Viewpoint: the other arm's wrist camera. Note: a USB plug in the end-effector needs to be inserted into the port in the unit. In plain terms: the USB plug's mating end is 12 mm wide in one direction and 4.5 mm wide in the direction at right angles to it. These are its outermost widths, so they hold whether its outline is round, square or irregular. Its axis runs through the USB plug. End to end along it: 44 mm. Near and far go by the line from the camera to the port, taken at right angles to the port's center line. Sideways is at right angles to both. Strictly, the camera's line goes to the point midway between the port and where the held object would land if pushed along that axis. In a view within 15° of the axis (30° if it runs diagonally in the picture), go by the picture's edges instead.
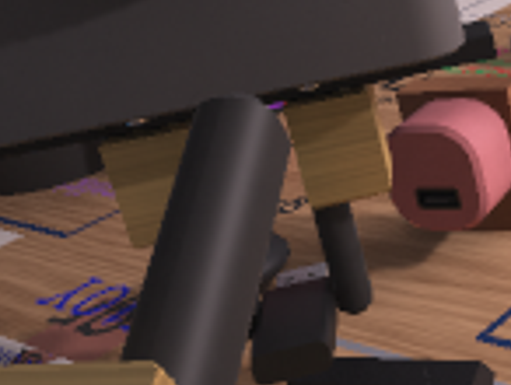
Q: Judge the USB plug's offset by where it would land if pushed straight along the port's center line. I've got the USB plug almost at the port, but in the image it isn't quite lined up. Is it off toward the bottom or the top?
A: top

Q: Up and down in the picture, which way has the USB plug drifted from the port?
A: Up

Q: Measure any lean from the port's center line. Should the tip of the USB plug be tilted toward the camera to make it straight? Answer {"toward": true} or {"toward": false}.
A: {"toward": true}

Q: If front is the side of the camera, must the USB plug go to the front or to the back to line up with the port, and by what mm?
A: To the front, 12.6 mm.
